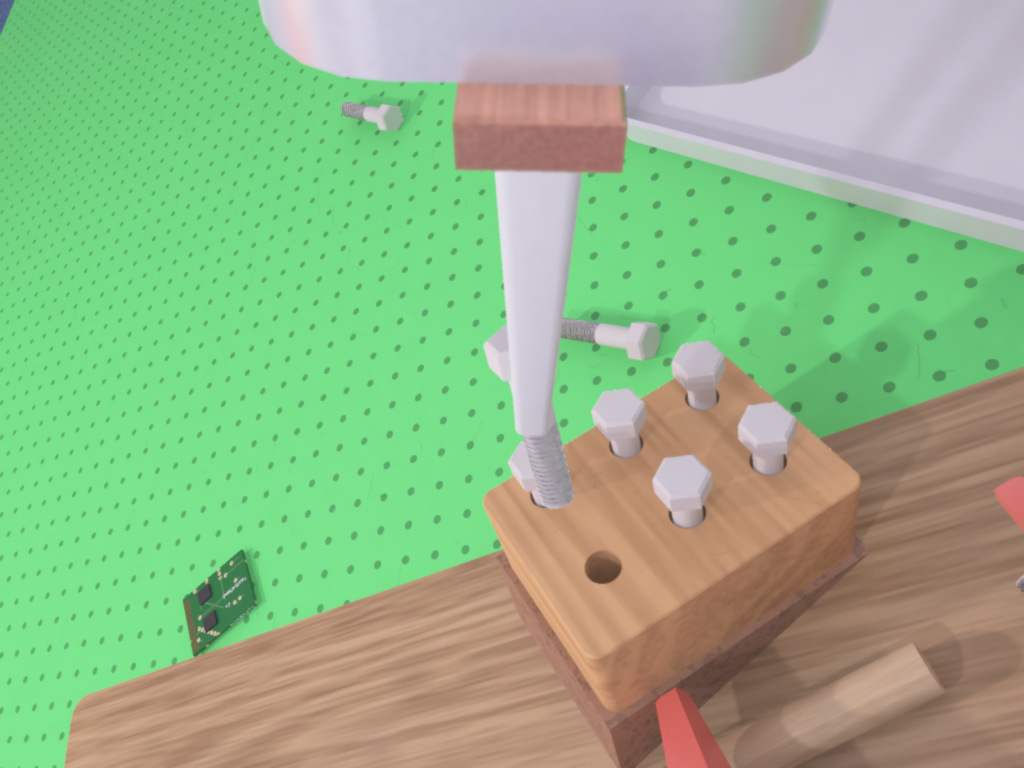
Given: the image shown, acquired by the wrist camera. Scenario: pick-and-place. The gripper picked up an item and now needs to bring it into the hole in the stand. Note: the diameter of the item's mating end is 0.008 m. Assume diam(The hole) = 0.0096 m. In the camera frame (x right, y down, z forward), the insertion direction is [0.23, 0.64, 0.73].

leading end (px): (557, 497)
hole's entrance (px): (603, 566)
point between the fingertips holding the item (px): (533, 385)
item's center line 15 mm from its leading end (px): (544, 445)
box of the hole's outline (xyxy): [584, 550, 621, 584]
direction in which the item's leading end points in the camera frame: [0.22, 0.82, 0.52]
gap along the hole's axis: 33.4 mm
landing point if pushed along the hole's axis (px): (582, 569)
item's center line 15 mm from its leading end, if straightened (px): (544, 459)

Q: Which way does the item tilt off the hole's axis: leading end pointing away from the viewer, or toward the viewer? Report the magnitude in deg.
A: toward, 16°

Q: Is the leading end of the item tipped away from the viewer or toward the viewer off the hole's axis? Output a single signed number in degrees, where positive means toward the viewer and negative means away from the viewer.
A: 16

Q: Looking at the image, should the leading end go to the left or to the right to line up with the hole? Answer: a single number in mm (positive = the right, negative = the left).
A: 5.3

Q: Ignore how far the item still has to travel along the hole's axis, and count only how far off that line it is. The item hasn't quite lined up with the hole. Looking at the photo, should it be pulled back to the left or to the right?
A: It should be pulled back to the right.
